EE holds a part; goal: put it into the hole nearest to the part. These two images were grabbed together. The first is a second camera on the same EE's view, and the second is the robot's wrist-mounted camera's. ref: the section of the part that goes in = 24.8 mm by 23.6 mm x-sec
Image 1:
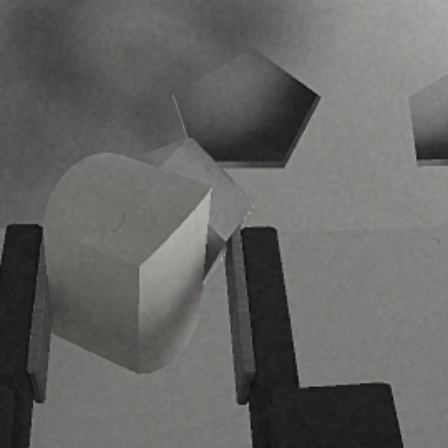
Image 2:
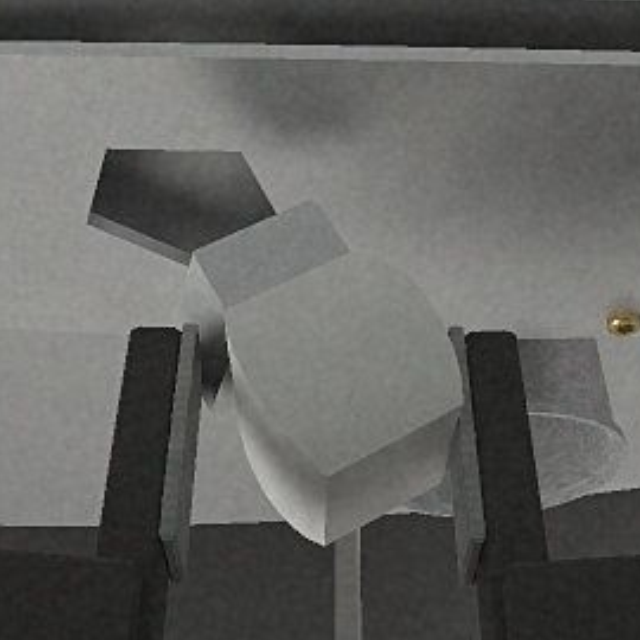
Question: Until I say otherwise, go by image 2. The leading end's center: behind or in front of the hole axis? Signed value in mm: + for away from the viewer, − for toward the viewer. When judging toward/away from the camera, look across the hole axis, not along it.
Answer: -8.4

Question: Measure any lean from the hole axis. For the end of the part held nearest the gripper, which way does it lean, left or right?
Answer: right

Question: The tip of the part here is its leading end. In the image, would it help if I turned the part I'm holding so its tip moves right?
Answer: Yes

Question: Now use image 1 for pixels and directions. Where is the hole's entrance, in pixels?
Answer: (245, 117)

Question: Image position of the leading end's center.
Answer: (188, 197)

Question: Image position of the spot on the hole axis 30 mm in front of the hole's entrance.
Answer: (267, 221)

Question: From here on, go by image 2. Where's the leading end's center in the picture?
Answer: (255, 272)

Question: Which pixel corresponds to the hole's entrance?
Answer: (181, 206)

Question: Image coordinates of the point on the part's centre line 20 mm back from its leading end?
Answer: (340, 405)

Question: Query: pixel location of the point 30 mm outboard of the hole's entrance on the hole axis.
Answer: (160, 409)

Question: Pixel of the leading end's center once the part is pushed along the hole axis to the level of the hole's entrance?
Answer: (261, 175)

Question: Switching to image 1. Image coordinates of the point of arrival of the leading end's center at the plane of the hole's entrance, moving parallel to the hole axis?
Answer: (185, 148)
